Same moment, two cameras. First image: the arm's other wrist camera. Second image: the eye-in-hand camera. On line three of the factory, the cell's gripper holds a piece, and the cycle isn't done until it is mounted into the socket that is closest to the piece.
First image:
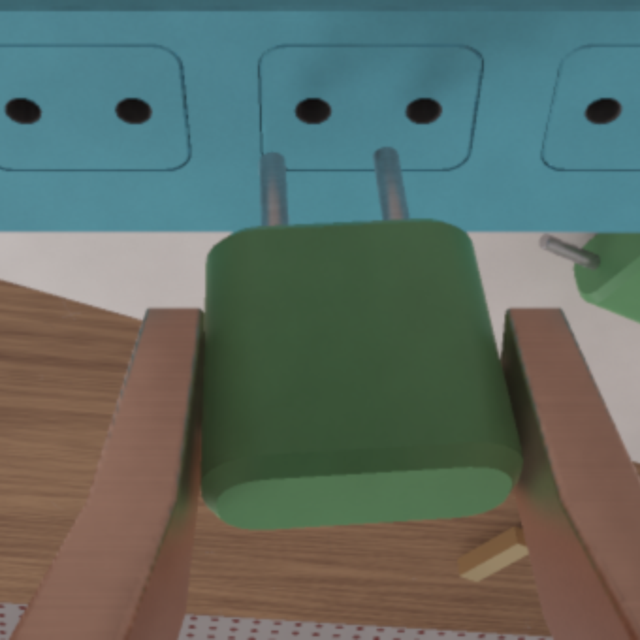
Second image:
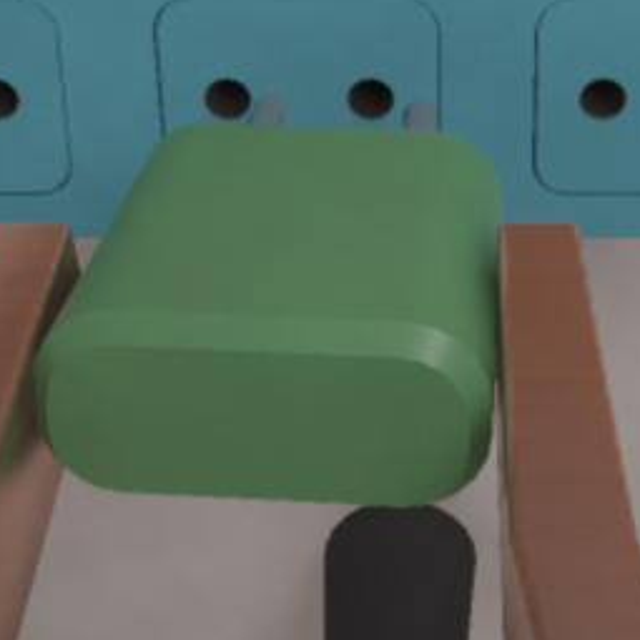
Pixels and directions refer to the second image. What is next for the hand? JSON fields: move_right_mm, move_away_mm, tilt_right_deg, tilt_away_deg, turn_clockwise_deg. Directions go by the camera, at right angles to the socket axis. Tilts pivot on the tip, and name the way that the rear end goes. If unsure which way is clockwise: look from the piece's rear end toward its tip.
{"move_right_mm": -6.3, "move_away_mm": 4.3, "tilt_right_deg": 4, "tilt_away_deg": 3, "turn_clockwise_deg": 0}

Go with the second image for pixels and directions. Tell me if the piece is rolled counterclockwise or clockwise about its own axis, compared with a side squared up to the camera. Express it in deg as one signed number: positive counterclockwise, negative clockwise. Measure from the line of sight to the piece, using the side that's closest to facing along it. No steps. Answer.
16

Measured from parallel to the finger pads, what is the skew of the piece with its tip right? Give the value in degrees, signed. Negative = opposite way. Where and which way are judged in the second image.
3
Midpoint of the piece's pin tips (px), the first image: (328, 155)
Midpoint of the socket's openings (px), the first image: (368, 111)
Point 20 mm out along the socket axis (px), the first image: (376, 202)
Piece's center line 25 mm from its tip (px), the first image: (342, 290)
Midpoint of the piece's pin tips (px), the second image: (346, 110)
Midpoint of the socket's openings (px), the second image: (299, 99)
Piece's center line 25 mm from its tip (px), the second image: (313, 227)
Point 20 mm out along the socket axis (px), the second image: (279, 192)
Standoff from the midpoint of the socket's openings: 7.5 mm
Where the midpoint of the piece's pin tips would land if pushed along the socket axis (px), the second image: (351, 79)
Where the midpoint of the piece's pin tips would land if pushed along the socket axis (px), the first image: (327, 123)
